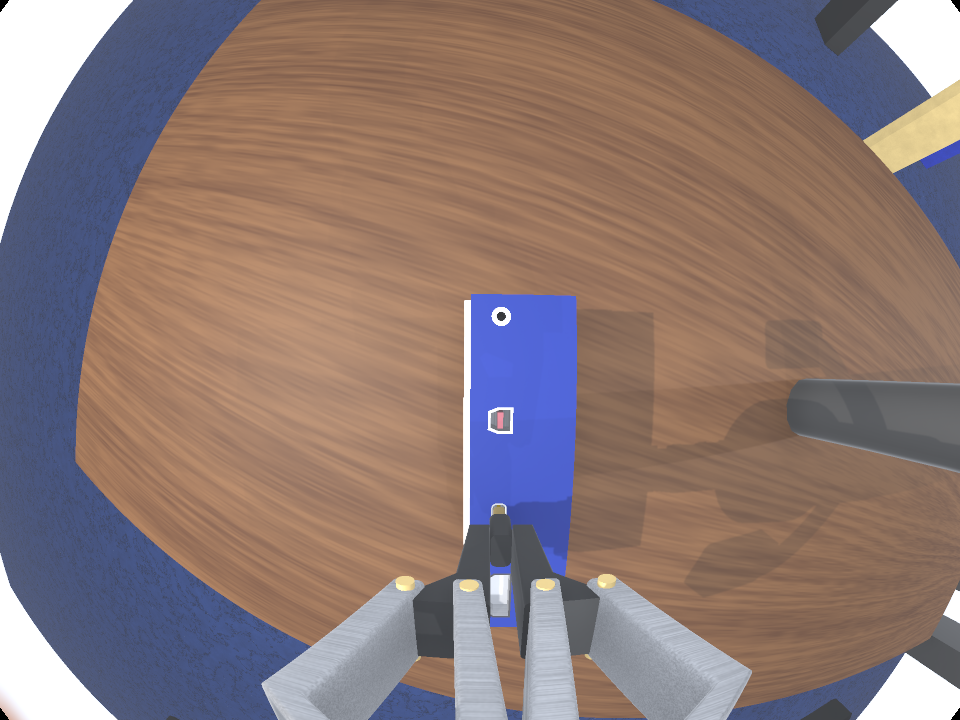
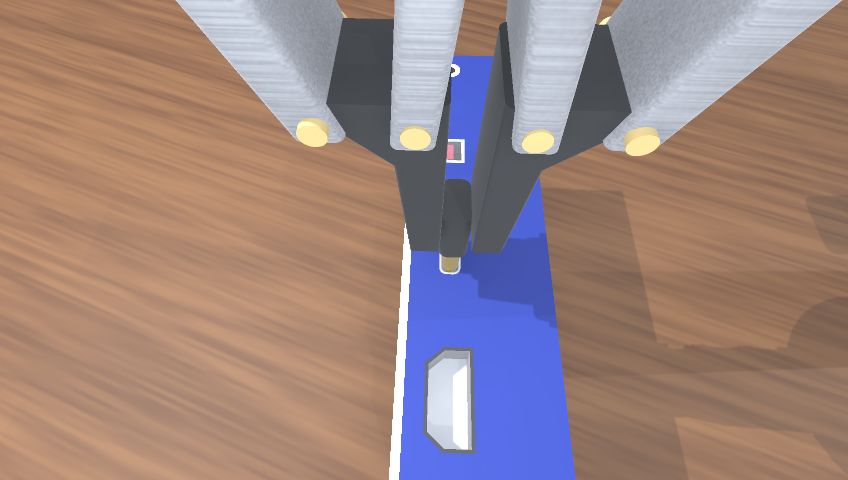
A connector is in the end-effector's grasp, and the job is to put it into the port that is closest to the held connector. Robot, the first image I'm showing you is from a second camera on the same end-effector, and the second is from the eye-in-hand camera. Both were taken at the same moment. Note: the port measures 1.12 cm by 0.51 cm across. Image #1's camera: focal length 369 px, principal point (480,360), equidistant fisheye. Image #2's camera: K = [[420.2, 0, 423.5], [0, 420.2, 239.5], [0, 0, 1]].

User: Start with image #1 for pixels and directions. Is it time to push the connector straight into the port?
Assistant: Yes. It's lined up and straight, so push it straight in.
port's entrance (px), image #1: (498,517)
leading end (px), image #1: (498,518)
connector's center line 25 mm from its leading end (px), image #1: (500,546)
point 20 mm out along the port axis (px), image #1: (500,538)
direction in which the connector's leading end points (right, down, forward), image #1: [0.02, 0.02, 1.00]
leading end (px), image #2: (450,253)
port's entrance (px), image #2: (449,255)
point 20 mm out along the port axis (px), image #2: (454,221)
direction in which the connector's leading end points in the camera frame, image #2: [0.00, 0.47, 0.88]
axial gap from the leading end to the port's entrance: 1.5 mm
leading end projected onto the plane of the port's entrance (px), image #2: (449,255)
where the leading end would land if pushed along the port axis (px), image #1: (498,517)
